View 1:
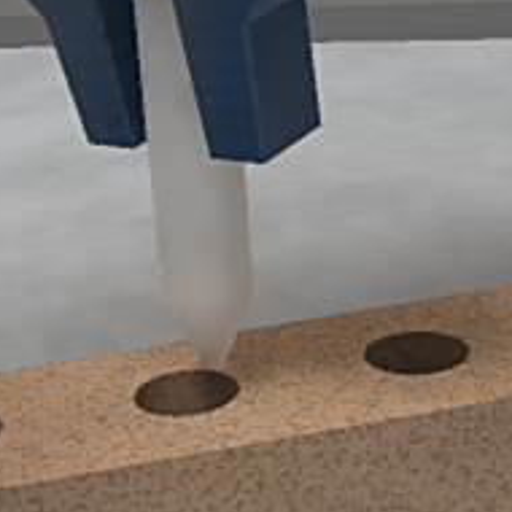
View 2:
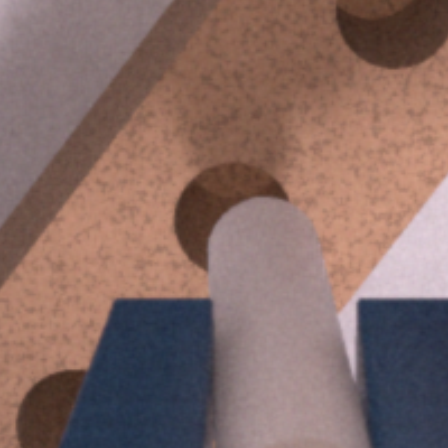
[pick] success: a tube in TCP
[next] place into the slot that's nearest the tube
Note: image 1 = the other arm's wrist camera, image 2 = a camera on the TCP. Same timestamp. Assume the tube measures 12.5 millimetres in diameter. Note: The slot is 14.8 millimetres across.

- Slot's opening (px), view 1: [186, 392]
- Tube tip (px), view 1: [213, 364]
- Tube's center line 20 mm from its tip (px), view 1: [202, 229]
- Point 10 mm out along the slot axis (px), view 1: [178, 325]
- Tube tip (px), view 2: [258, 209]
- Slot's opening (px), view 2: [233, 220]
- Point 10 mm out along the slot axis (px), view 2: [233, 257]
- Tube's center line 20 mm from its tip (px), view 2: [269, 290]
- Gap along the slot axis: 3.7 mm
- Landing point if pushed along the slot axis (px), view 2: [257, 197]
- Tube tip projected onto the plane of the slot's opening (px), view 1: [216, 389]
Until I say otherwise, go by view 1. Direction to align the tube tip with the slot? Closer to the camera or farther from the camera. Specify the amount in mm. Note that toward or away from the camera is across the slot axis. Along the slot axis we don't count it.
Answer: 0.0 mm
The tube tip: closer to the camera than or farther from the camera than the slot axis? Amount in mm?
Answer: 0.0 mm
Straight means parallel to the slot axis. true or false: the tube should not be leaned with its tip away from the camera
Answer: true
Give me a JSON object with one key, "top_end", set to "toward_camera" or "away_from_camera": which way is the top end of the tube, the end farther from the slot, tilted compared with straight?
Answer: {"top_end": "toward_camera"}
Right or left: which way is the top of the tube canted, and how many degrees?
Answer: Right, 2 degrees
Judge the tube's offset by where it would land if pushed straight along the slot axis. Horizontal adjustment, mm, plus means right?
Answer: -4.2 mm
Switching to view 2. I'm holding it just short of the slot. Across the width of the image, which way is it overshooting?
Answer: To the right.
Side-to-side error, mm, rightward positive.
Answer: 3.0 mm
